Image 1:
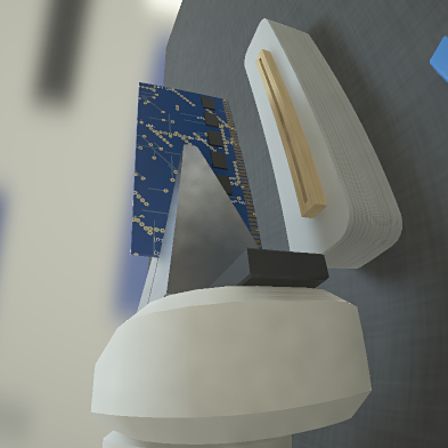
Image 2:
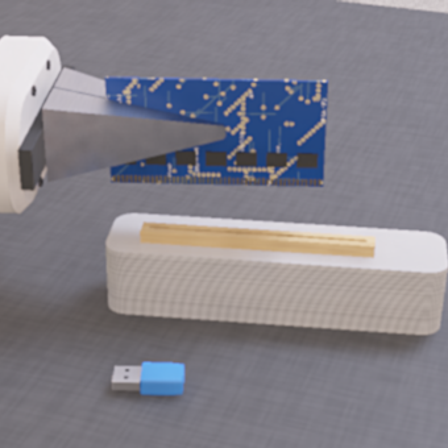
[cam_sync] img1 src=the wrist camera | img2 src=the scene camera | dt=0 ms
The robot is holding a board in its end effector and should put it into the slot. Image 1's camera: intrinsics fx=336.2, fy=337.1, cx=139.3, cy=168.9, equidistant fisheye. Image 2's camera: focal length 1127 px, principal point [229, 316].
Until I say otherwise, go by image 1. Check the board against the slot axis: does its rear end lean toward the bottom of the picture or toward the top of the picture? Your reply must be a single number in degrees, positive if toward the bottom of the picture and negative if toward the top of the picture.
1
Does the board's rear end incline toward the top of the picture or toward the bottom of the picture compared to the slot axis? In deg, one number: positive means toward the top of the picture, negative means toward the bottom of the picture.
-1
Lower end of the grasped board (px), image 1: [244, 166]
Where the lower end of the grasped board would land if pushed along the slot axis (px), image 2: [216, 213]
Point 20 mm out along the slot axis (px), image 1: [244, 105]
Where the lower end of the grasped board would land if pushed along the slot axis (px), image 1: [272, 171]
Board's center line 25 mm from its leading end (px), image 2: [216, 134]
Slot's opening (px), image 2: [257, 233]
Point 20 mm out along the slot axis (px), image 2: [258, 194]
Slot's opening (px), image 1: [280, 115]
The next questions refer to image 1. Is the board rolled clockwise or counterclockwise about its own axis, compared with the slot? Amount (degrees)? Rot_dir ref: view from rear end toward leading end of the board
3 degrees counterclockwise
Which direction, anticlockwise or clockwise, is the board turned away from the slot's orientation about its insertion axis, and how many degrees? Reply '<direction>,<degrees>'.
anticlockwise,3
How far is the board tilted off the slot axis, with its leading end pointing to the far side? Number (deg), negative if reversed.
1
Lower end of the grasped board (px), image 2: [216, 184]
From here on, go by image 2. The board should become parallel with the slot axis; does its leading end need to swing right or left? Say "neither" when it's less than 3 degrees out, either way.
neither
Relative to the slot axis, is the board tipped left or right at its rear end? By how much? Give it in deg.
1 degree left
